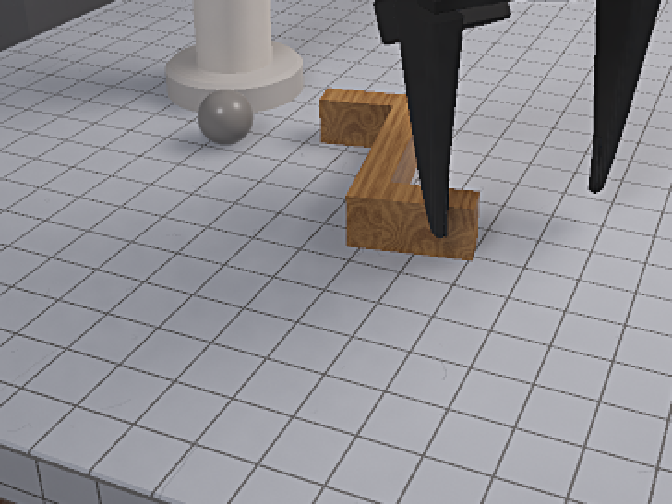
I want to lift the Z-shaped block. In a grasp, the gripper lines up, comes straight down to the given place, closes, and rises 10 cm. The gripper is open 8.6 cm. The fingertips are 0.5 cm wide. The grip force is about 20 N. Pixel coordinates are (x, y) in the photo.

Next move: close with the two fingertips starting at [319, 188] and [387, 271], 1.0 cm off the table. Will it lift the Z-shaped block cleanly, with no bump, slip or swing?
No.
